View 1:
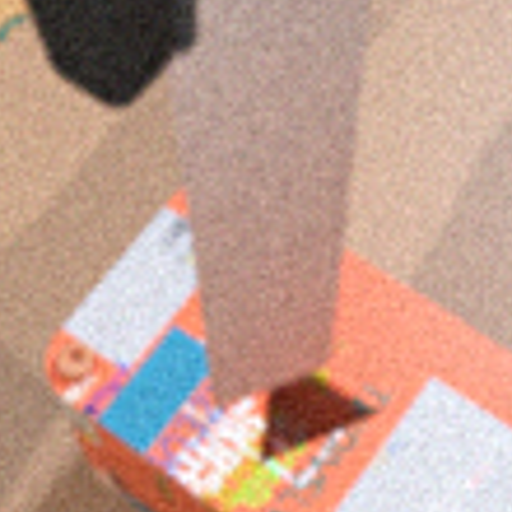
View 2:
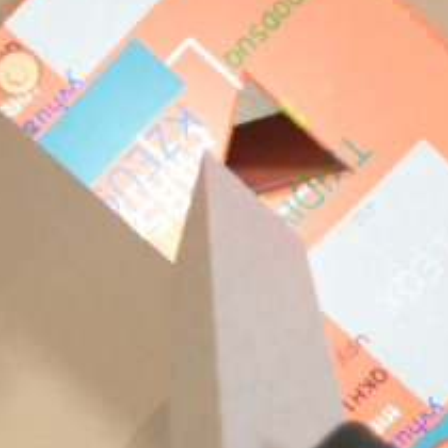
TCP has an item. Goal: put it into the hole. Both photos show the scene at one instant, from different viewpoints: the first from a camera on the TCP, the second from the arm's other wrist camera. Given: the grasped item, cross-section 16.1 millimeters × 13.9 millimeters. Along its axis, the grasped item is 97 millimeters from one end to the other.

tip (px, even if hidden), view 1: (258, 358)
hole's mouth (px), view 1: (301, 406)
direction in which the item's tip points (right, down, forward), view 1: [0.07, 0.40, 0.92]
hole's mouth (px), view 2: (268, 153)
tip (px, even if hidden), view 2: (225, 218)
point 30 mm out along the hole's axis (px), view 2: (282, 224)
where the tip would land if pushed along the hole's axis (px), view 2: (220, 163)
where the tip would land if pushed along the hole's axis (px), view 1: (260, 420)
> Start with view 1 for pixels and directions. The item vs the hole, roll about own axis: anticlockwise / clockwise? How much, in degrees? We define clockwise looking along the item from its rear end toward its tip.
1° clockwise
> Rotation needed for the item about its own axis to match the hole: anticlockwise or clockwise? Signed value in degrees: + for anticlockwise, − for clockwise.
+1
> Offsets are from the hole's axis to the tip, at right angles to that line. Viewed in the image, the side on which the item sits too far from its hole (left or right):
Left
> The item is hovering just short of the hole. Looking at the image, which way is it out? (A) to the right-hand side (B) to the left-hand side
B
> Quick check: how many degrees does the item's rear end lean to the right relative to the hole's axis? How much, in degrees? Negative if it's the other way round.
0
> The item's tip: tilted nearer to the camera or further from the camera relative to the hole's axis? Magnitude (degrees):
0°
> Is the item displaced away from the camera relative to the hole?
No
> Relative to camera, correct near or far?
Far
